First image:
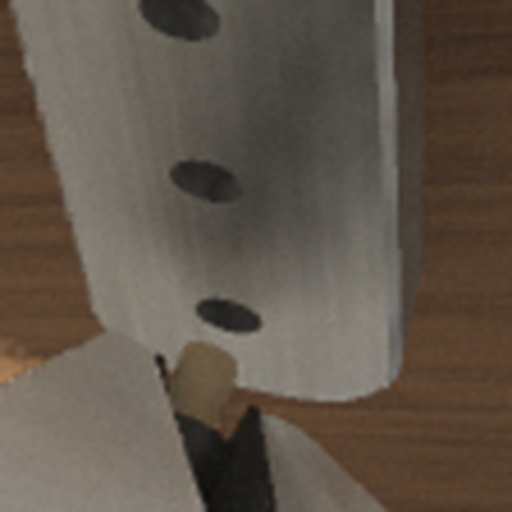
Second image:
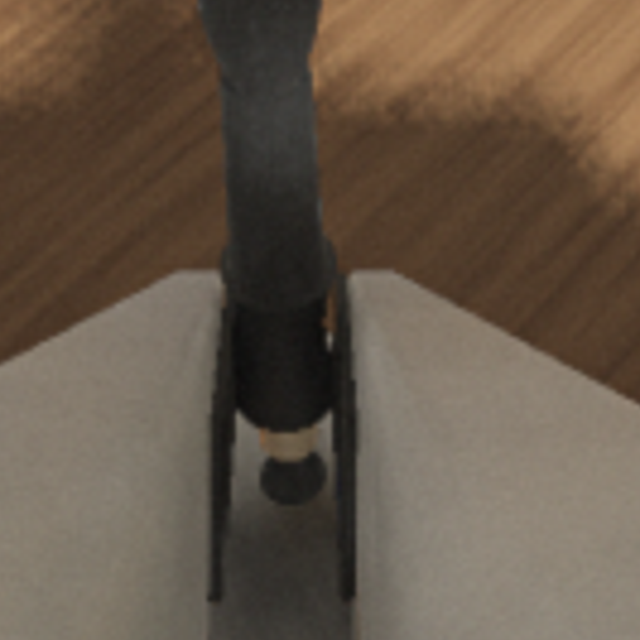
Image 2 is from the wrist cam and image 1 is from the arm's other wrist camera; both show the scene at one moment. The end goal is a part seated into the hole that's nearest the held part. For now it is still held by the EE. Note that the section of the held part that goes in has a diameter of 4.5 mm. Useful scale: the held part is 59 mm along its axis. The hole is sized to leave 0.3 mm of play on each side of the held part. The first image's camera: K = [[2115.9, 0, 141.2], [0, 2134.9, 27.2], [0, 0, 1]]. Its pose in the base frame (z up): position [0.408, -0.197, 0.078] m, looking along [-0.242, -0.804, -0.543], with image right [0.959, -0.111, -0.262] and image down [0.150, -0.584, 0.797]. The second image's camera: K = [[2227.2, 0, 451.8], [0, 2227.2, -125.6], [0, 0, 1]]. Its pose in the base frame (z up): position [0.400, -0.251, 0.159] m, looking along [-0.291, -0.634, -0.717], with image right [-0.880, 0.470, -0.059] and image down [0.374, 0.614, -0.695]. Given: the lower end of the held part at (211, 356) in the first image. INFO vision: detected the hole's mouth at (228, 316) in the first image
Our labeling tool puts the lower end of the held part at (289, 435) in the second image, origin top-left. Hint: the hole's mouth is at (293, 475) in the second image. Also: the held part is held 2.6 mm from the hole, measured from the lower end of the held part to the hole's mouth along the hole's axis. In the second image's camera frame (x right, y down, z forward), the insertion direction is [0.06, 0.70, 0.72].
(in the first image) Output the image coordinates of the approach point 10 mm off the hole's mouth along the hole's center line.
(194, 440)

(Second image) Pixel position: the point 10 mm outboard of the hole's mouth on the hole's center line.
(277, 404)

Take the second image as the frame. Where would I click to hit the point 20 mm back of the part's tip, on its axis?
(278, 272)

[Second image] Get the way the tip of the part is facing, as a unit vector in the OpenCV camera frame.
[-0.01, 0.73, 0.69]

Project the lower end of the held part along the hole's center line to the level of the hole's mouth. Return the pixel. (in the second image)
(292, 453)

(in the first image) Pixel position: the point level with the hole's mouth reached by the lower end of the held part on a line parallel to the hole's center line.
(220, 325)

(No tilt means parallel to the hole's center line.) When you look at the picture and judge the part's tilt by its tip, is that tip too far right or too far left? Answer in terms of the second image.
The tip is too far left.

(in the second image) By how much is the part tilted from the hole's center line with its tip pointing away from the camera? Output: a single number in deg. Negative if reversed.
-1

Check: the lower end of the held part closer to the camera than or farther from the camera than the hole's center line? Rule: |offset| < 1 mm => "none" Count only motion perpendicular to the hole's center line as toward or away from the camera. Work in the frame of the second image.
farther

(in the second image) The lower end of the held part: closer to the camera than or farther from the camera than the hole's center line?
farther
